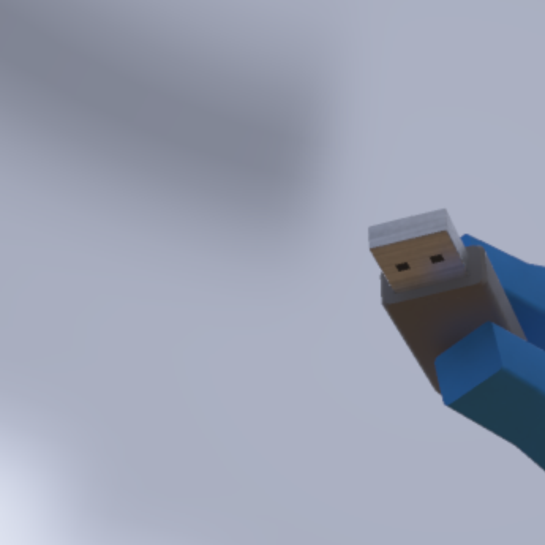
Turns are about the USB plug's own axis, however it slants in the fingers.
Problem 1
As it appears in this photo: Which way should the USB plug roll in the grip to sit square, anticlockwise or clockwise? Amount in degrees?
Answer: 7° anticlockwise
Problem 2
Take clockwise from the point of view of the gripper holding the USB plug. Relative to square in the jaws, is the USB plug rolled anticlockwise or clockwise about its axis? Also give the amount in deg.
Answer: 7° anticlockwise
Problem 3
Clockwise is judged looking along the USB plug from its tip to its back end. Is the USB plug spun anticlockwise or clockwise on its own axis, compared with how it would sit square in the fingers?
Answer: Clockwise
